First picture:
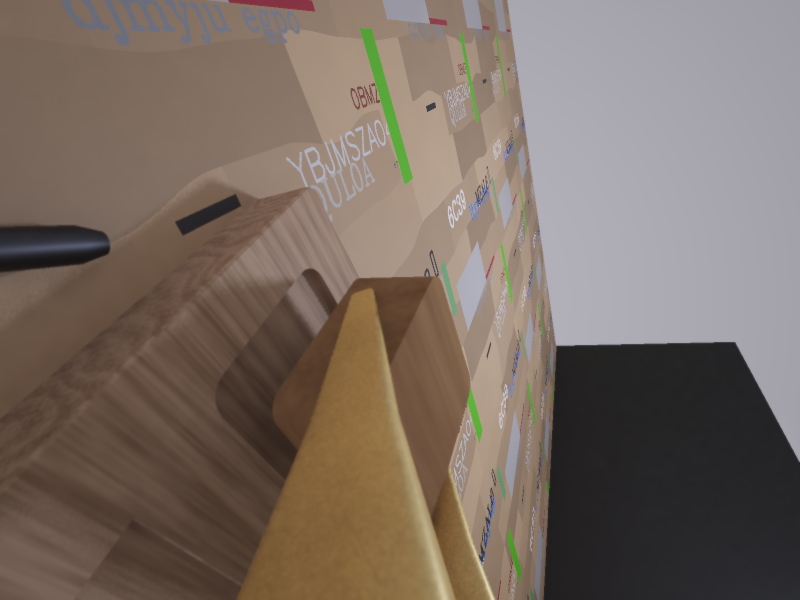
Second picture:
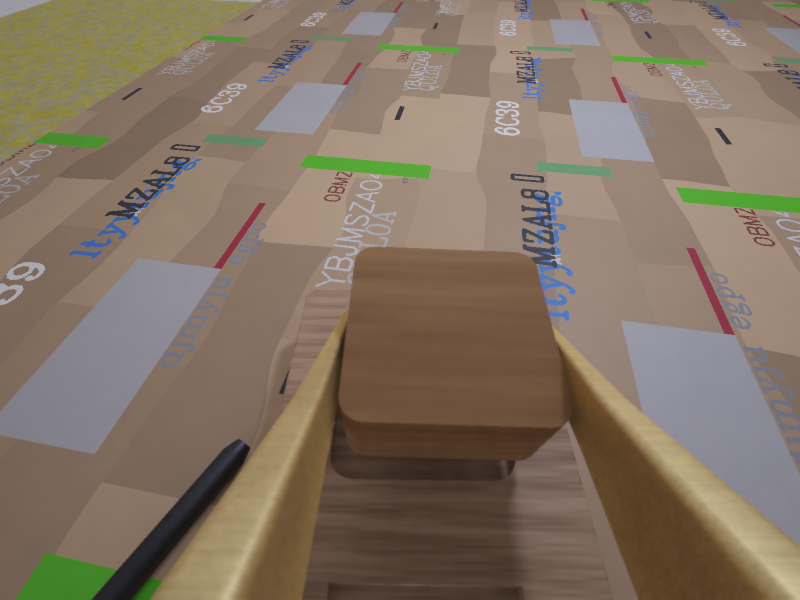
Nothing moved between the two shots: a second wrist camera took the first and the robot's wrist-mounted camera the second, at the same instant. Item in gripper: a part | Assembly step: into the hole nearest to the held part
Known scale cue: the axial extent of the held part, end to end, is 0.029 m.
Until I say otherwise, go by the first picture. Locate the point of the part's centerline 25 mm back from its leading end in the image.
(420, 397)
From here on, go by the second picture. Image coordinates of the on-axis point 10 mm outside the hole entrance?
(421, 379)
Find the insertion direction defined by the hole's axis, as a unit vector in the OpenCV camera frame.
[0.01, 0.66, 0.75]
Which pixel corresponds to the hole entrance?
(421, 392)
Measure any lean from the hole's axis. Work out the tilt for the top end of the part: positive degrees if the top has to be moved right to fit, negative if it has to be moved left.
-3°
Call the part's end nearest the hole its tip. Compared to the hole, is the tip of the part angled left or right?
Left.
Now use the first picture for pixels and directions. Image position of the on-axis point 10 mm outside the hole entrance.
(336, 381)
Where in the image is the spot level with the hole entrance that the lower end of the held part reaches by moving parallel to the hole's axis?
(321, 388)
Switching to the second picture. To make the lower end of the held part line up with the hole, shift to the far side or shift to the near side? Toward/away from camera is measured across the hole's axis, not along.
Near side
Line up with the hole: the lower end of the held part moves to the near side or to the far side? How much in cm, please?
Near side, 0.17 cm
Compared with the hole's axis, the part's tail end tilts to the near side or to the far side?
Near side
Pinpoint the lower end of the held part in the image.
(438, 369)
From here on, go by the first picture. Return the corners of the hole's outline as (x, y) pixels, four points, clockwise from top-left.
(312, 259), (375, 370), (315, 509), (203, 399)
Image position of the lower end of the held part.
(356, 389)
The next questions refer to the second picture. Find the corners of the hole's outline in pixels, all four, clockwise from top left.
(347, 325), (492, 327), (519, 481), (327, 478)
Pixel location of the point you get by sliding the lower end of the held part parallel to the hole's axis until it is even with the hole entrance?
(436, 390)
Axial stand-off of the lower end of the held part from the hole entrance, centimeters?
1.49 cm
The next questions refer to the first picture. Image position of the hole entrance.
(313, 380)
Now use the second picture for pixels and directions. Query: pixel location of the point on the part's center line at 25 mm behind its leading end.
(448, 331)
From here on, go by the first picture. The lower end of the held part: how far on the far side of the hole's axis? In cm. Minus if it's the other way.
0.52
